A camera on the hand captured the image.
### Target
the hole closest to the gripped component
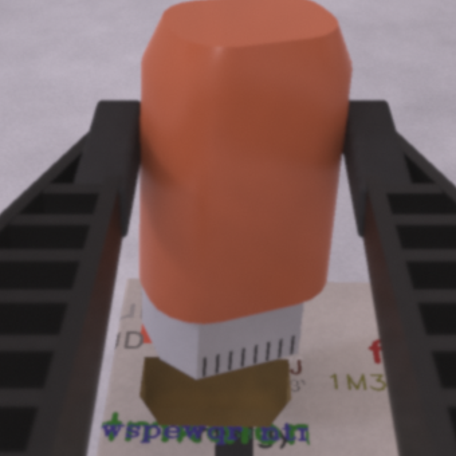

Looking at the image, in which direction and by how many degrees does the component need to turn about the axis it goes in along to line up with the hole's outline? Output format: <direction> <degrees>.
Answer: clockwise 23
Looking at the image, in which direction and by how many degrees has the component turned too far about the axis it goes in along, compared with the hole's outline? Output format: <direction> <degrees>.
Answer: counterclockwise 23
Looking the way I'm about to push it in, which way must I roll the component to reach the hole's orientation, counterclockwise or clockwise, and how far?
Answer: Clockwise, 23°.
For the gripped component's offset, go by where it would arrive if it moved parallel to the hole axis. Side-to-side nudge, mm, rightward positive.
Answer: -2.0 mm
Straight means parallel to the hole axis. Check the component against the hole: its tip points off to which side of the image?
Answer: Left
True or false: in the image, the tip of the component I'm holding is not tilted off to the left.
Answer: False
